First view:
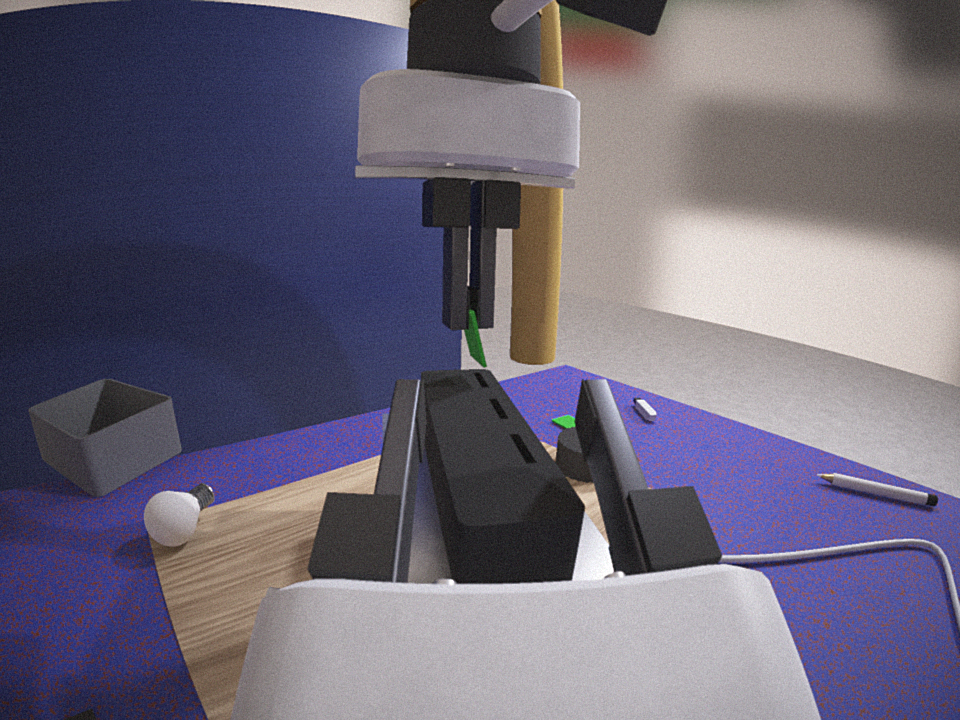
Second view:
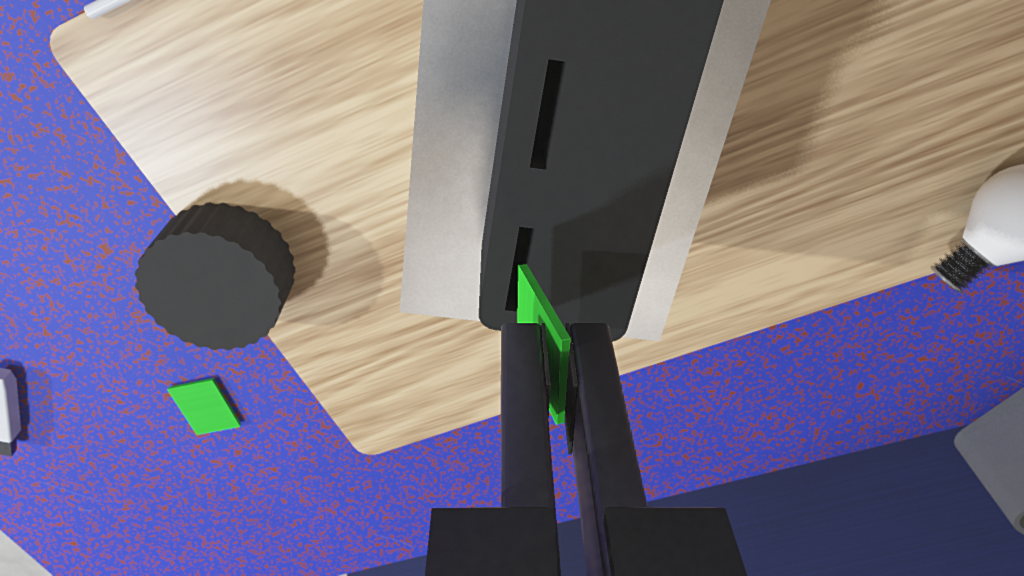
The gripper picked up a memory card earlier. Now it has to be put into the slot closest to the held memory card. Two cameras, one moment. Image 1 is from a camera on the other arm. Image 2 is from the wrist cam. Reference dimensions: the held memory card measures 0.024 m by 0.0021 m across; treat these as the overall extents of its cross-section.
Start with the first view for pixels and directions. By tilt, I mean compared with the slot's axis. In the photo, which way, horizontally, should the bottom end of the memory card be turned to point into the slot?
Left
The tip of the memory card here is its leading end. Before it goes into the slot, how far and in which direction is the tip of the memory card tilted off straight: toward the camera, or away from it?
6° away from the camera
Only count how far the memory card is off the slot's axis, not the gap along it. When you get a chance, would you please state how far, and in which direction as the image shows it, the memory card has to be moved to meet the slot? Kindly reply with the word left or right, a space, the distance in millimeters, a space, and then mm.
right 2 mm
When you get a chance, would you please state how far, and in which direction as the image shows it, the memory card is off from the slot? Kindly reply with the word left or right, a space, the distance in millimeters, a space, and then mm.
left 2 mm
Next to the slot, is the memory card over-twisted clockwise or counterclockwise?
counterclockwise
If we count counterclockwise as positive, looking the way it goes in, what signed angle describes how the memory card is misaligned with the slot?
8°
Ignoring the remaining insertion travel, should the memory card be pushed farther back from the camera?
No.
